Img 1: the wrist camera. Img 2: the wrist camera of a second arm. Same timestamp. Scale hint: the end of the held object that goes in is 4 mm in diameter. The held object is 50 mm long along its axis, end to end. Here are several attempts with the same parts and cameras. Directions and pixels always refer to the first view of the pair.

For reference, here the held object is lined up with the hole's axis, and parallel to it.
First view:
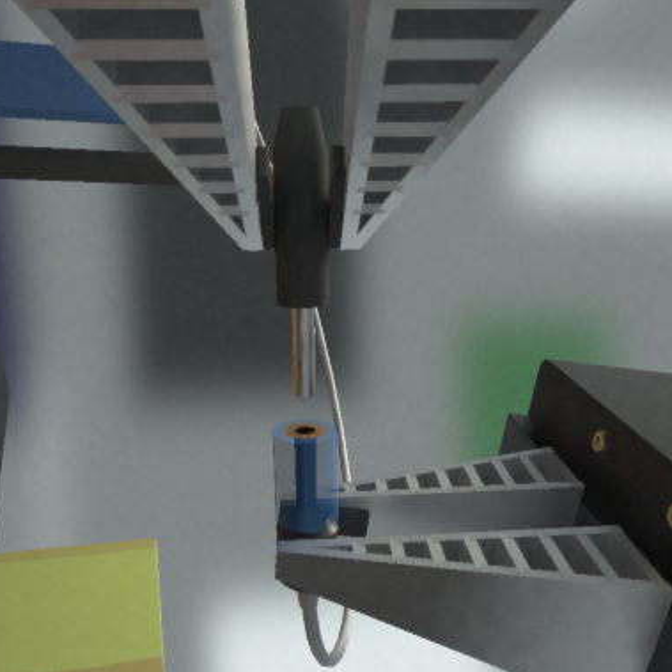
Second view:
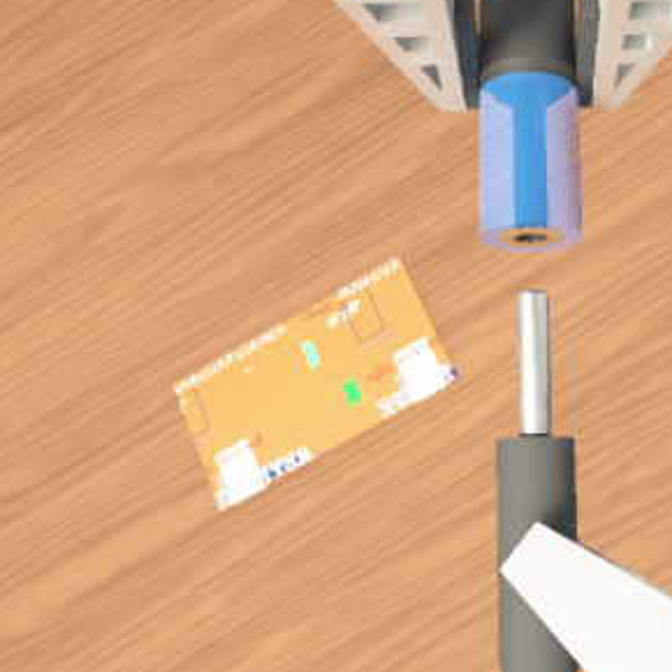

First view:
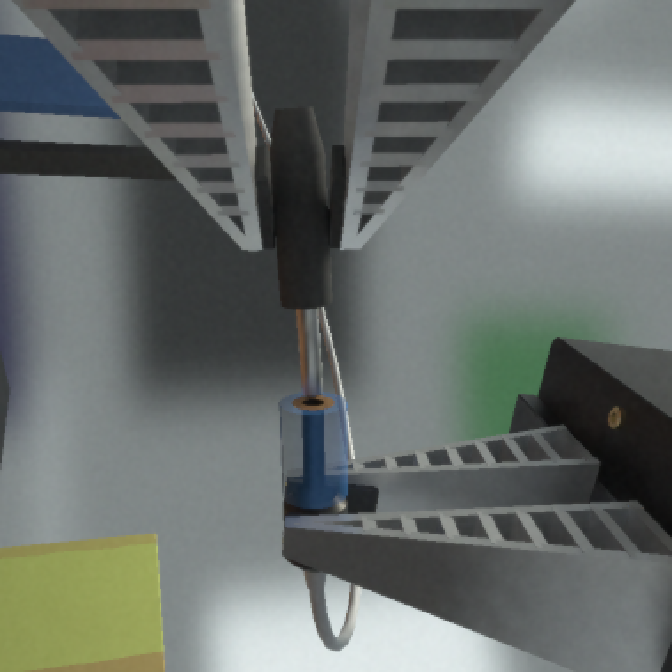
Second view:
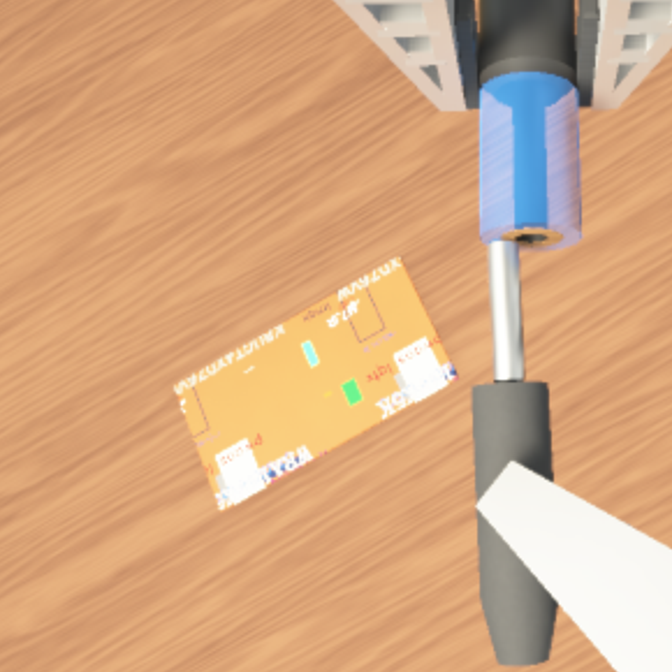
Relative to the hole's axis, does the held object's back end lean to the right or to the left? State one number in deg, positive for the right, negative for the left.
-3

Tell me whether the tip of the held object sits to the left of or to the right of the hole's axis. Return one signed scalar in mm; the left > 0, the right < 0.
0.1

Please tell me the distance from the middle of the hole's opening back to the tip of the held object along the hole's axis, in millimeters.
0.2 mm

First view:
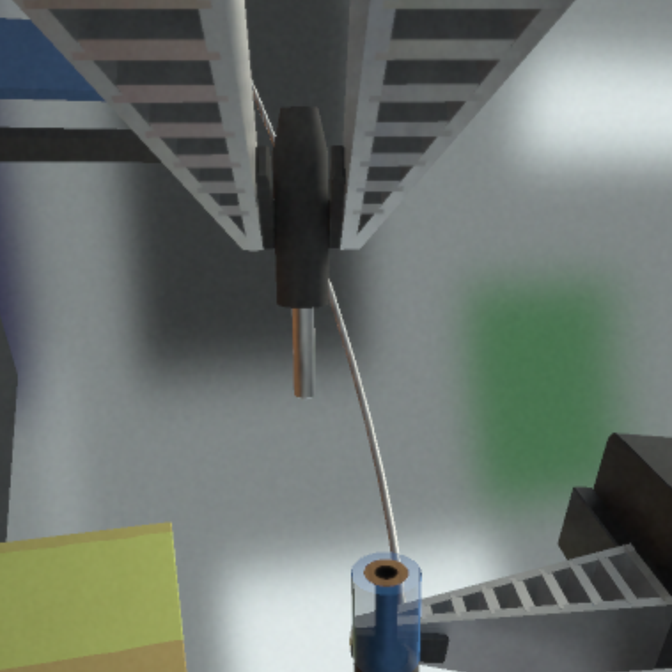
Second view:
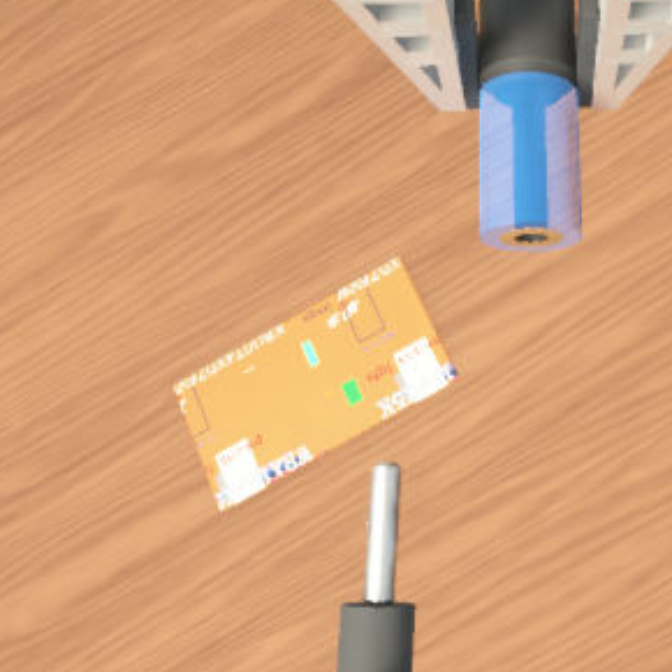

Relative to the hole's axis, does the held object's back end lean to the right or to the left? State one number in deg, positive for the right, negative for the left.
2

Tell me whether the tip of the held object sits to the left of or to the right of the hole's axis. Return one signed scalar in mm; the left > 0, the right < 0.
14.1

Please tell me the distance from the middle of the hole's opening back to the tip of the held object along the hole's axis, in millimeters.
26.7 mm

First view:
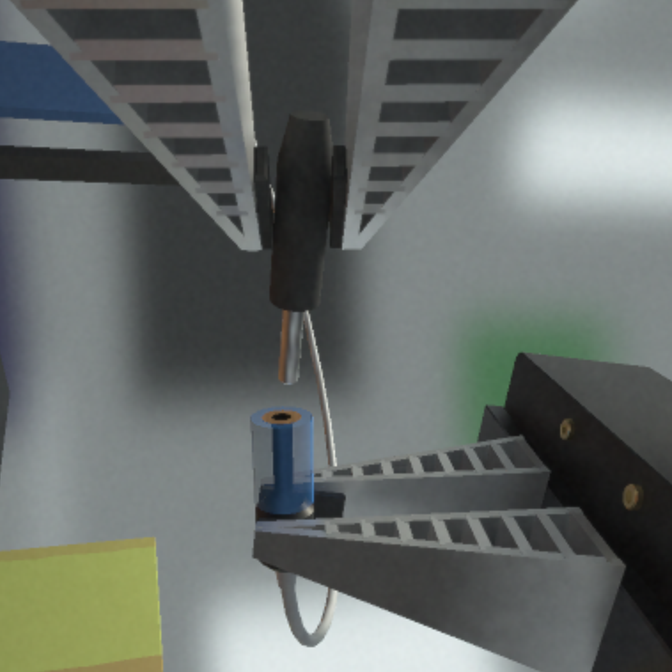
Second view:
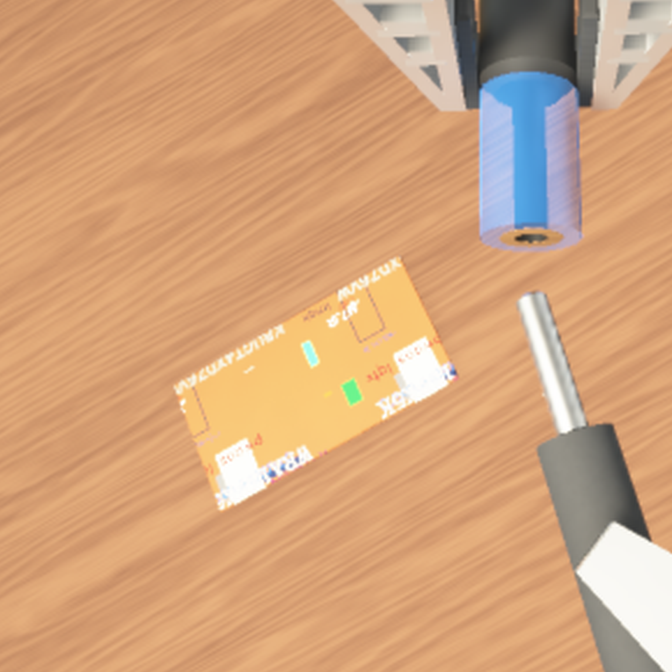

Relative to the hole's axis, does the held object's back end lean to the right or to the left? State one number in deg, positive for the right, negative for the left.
5

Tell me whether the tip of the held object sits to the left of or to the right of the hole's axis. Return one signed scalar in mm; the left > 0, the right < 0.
-1.5

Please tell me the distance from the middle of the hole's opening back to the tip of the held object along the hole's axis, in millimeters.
7.7 mm
